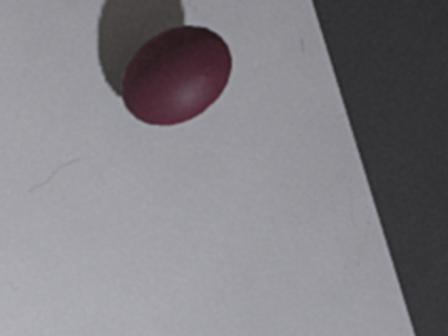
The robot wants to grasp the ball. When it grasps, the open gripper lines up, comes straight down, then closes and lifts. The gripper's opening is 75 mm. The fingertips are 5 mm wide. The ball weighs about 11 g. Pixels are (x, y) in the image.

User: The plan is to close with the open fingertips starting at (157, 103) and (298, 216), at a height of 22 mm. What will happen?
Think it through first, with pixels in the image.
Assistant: Way in: a finger hits the ball at (171, 96).
Answer: A finger hits the ball on the way in.
